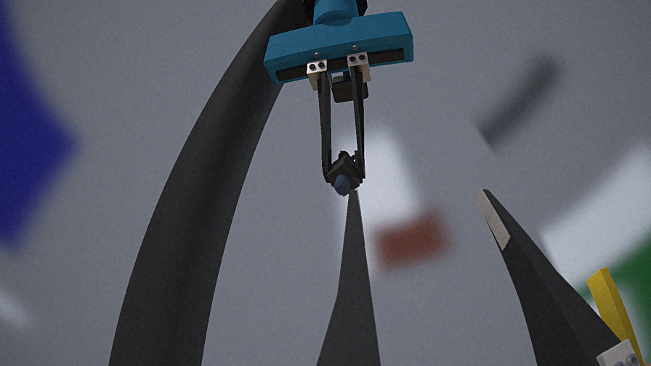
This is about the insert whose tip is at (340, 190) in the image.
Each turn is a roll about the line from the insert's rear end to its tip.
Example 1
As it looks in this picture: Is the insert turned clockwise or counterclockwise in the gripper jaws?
Counterclockwise
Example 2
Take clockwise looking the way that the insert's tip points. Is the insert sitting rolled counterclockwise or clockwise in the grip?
Clockwise
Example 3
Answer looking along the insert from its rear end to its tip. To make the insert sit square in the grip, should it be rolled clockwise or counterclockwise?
Counterclockwise
